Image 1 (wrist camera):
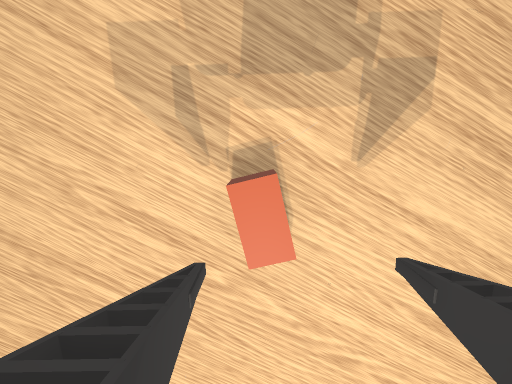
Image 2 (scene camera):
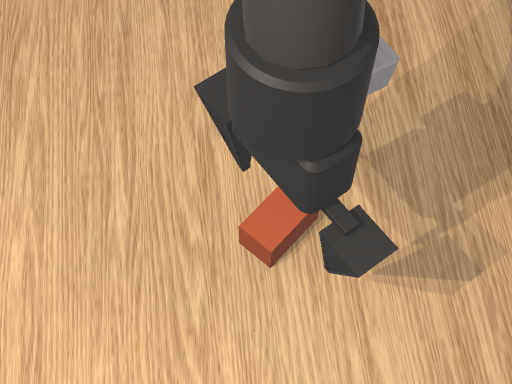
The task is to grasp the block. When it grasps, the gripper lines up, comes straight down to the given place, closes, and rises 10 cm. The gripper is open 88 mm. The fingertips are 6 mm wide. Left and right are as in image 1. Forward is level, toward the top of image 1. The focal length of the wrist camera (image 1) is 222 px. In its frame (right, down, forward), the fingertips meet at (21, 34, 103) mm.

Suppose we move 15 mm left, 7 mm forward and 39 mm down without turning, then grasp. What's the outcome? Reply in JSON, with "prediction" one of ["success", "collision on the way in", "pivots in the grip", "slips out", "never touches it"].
{"prediction": "success"}

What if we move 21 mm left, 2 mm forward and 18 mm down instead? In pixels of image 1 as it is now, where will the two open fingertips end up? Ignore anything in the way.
(174, 247) and (335, 243)

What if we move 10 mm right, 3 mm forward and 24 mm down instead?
(232, 242) and (387, 238)

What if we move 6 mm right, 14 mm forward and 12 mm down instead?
(222, 231) and (396, 226)

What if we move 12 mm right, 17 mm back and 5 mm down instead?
(232, 292) and (407, 289)
